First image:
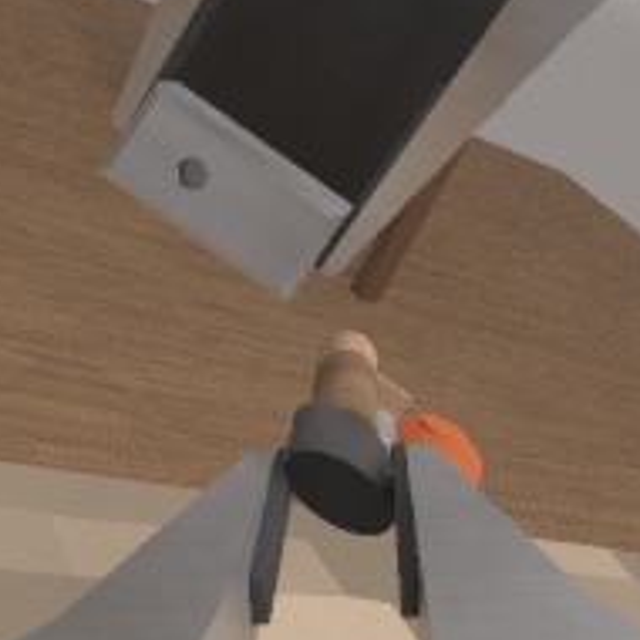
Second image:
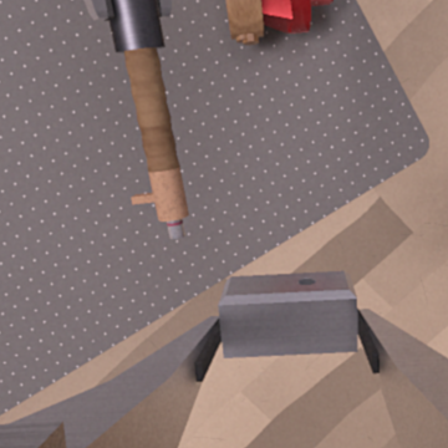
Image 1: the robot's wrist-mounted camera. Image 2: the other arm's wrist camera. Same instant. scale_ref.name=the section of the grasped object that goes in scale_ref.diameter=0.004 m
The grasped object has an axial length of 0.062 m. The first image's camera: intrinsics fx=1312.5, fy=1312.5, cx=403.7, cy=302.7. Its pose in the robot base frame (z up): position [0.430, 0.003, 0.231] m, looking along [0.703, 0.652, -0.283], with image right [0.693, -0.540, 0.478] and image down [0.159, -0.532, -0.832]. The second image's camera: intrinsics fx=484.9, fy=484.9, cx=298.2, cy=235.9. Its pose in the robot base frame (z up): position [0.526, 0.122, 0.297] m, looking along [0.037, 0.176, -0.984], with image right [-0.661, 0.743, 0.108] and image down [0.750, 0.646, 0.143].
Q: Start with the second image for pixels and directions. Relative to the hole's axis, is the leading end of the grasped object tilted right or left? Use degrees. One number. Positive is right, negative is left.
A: +4

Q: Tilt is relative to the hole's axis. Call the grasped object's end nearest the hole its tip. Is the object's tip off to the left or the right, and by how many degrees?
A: The right, 4°

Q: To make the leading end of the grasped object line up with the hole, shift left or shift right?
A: right

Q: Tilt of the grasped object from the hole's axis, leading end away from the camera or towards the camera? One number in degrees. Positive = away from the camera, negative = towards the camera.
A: 0

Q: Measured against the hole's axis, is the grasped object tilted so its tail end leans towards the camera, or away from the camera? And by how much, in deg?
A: 0°

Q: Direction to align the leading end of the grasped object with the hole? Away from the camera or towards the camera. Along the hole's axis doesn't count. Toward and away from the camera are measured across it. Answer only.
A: towards

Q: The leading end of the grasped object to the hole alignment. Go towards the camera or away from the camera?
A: towards
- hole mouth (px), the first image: (191, 174)
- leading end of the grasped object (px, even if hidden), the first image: (348, 351)
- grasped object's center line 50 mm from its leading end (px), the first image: (341, 454)
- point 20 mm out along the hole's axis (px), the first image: (161, 181)
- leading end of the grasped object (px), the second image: (177, 236)
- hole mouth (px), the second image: (306, 281)
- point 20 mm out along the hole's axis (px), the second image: (303, 204)
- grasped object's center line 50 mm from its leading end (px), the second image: (136, 27)
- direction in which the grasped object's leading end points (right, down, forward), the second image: [0.11, 0.95, 0.31]
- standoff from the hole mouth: 11.8 mm
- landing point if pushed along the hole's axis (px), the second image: (183, 279)
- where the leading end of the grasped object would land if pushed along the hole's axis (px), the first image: (354, 336)
